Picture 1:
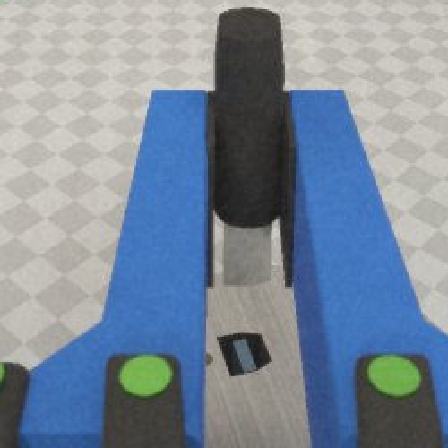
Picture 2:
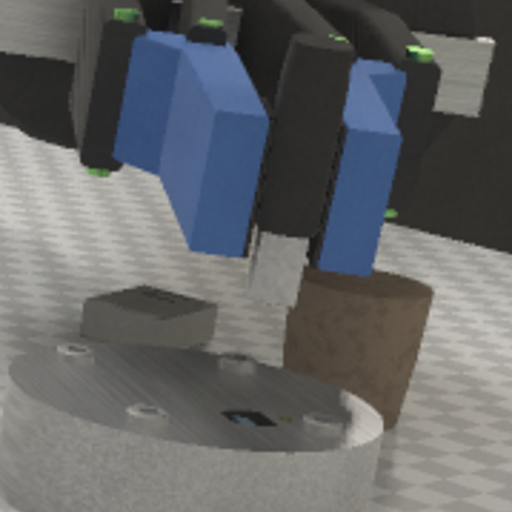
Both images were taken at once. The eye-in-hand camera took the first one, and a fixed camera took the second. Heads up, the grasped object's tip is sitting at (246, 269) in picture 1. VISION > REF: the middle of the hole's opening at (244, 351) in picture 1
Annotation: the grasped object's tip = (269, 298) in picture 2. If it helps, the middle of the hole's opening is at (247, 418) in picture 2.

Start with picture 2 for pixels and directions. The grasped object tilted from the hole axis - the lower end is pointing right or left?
left
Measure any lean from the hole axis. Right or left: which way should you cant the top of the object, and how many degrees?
Left, 2 degrees
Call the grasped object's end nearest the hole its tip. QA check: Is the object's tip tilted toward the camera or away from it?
The tip is tilted 4° away from the camera.
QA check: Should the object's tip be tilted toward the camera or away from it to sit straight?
The tip should be tilted 4° toward the camera.
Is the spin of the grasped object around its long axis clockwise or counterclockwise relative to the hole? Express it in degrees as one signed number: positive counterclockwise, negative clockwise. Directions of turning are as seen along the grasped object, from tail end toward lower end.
-16
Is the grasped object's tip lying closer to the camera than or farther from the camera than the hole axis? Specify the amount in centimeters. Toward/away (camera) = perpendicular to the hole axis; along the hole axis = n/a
0.25 cm farther
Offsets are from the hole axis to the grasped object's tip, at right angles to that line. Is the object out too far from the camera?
Yes
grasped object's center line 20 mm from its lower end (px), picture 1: (247, 158)
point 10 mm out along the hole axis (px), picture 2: (257, 359)
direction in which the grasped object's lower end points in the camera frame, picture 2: [-0.11, 0.93, 0.36]
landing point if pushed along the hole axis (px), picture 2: (248, 414)
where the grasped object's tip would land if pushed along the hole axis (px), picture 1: (242, 364)
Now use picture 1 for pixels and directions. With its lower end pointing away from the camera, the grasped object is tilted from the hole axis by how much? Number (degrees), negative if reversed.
-4
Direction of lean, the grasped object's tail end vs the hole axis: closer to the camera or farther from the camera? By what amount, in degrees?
4° farther
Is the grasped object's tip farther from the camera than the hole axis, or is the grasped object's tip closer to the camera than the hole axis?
closer
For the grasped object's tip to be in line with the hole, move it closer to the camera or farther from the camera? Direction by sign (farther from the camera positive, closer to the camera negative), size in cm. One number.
0.25
